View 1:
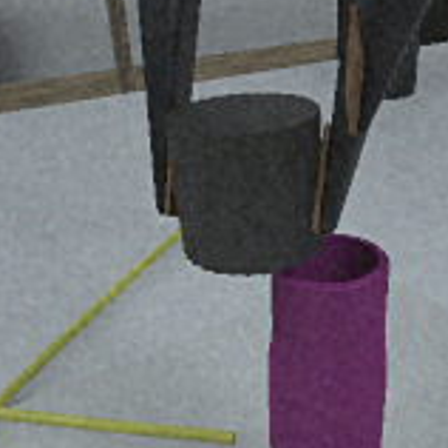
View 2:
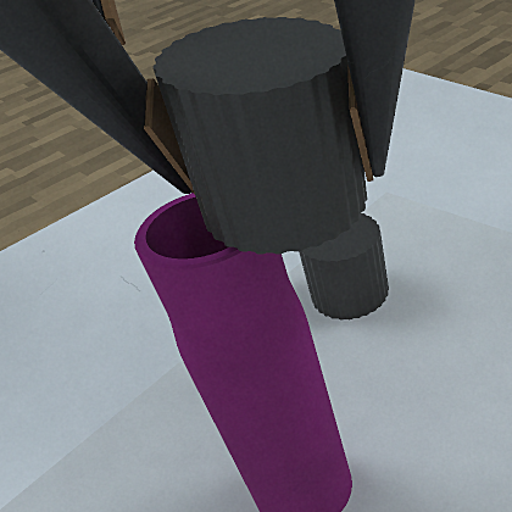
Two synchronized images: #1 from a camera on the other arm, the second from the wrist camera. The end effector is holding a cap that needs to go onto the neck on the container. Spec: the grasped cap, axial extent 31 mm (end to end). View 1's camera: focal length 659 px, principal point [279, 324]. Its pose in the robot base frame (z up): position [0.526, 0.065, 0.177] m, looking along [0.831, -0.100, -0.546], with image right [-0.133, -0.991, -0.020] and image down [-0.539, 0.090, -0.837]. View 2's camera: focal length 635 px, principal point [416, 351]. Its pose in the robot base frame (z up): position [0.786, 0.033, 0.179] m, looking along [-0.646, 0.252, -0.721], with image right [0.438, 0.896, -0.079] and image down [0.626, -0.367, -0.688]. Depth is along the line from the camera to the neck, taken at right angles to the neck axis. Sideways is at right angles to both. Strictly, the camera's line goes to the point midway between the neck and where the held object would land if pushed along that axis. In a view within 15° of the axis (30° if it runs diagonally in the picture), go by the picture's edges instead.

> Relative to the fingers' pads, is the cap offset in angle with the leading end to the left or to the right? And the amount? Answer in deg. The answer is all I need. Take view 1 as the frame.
right, 2°
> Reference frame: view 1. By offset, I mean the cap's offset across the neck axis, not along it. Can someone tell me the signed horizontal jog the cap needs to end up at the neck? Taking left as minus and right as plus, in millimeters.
+18.0 mm
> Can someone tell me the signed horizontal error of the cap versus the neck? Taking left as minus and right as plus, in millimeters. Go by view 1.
-18.0 mm
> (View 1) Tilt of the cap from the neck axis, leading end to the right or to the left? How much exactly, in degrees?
right, 2°
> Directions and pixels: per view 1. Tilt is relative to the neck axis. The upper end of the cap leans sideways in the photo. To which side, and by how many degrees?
Left, 2°
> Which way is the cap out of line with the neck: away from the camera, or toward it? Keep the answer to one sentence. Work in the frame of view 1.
It is out of line away from the camera.
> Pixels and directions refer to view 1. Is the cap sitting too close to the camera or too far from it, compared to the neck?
Too far
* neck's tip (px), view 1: [329, 258]
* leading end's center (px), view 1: [253, 242]
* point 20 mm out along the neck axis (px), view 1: [331, 176]
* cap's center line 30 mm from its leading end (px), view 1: [242, 115]
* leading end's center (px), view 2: [286, 204]
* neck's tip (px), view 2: [201, 224]
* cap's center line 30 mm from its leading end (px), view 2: [253, 56]
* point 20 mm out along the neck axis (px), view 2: [167, 135]
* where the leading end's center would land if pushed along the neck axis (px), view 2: [289, 214]
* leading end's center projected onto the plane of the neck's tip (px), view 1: [254, 251]
